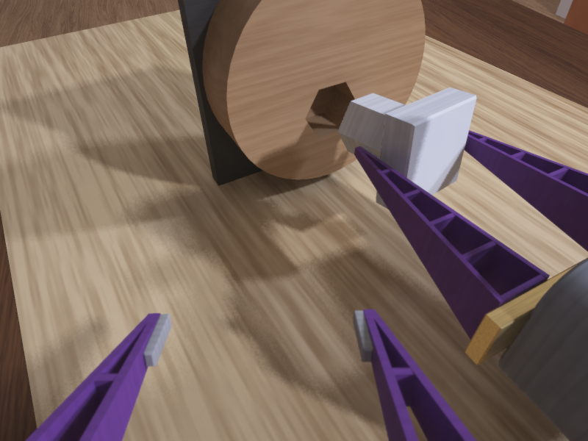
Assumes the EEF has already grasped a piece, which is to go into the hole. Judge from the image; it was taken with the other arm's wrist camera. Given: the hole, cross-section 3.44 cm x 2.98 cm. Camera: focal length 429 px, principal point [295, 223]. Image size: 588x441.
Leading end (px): [358, 122]
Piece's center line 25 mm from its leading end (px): [394, 137]
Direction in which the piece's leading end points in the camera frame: [-0.63, -0.46, 0.62]
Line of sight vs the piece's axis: 52°
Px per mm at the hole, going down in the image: 1.8
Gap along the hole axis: 17.9 mm
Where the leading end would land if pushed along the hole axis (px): [340, 107]
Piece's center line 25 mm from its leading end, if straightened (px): [387, 144]
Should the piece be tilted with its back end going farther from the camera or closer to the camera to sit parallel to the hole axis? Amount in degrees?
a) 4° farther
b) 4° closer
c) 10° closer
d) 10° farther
b
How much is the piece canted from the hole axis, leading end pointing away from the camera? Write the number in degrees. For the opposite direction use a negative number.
-4
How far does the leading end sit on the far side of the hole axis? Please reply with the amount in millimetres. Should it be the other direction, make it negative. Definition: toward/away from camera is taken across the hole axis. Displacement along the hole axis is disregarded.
4.2
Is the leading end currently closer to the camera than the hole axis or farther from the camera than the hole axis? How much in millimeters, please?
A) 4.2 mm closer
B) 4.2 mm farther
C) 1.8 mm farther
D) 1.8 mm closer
B
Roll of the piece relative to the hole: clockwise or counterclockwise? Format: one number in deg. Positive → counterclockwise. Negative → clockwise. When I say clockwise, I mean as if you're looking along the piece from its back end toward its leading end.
-4
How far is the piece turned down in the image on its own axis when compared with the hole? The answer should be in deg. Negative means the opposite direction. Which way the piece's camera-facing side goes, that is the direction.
-4
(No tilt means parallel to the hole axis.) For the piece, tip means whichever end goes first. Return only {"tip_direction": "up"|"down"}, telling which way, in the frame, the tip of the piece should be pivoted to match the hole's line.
{"tip_direction": "up"}
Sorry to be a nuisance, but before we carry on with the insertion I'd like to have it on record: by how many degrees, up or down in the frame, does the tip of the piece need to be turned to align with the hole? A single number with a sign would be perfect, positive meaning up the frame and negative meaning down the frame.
+11°
